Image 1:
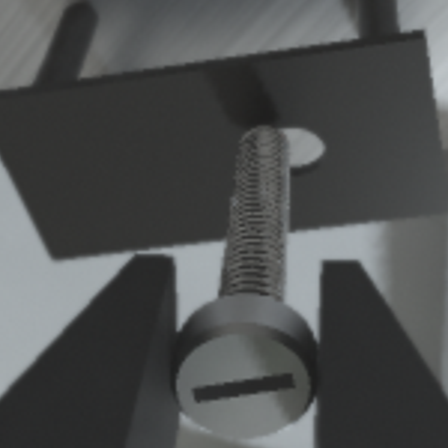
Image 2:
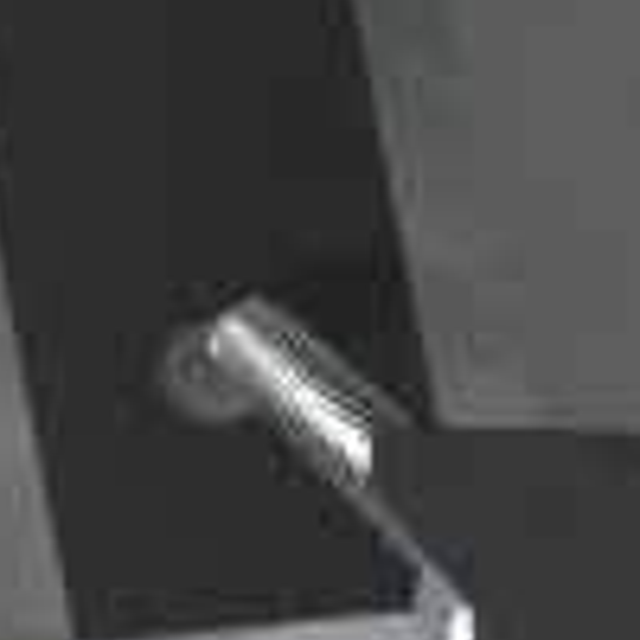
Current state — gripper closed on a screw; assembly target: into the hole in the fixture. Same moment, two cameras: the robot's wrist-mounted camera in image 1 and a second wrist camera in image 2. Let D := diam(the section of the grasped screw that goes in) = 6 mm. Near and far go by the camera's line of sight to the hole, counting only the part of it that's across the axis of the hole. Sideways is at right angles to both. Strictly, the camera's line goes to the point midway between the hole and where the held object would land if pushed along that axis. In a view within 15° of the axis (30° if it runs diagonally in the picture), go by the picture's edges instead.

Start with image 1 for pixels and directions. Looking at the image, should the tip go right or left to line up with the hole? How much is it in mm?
3.3 mm right

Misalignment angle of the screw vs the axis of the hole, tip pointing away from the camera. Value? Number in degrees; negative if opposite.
13.0

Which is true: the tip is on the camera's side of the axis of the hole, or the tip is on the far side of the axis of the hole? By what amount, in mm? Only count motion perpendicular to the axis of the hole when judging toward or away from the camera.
1.9 mm to the camera's side

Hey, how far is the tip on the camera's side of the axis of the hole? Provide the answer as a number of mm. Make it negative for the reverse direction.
1.9
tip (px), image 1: [265, 147]
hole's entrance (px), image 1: [293, 152]
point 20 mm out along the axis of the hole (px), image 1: [286, 287]
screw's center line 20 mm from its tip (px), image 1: [255, 249]
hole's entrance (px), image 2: [218, 374]
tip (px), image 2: [254, 339]
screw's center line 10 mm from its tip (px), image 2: [318, 401]
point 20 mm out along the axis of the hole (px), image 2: [271, 504]
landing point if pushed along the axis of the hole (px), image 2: [250, 330]
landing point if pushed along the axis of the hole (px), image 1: [266, 138]
